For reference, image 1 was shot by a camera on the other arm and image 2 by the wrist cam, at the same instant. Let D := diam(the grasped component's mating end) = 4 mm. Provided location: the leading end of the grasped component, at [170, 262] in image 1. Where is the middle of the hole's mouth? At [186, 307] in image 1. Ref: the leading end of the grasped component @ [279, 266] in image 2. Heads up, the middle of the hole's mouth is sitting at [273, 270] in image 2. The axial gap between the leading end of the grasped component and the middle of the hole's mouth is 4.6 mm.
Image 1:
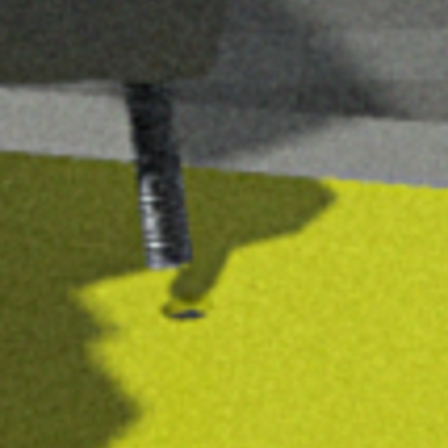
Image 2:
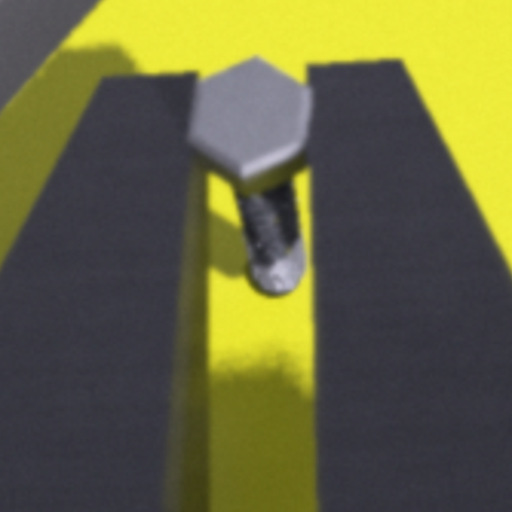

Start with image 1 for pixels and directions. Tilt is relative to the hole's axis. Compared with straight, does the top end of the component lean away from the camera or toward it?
away
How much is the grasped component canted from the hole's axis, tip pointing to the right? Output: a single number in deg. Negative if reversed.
+1
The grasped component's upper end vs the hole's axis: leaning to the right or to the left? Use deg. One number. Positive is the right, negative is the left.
-1
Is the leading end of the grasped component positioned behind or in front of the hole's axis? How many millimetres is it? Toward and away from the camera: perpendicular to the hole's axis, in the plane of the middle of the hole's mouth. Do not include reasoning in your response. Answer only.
in front, 0.2 mm
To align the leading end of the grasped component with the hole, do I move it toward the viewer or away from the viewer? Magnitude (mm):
away, 0.2 mm
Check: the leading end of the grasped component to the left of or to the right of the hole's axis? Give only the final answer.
left
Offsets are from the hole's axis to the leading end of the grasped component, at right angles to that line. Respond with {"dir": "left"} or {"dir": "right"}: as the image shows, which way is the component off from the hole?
{"dir": "left"}
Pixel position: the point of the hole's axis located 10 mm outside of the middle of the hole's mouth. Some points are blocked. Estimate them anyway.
[176, 202]
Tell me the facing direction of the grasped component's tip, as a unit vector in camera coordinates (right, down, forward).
[0.10, 0.90, 0.43]
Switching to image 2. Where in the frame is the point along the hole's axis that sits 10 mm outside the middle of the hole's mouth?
[287, 229]
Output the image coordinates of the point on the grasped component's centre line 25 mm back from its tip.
[253, 132]
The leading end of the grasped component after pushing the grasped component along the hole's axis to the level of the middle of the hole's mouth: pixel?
[273, 283]
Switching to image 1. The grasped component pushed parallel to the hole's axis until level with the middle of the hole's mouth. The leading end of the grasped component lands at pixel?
[175, 310]
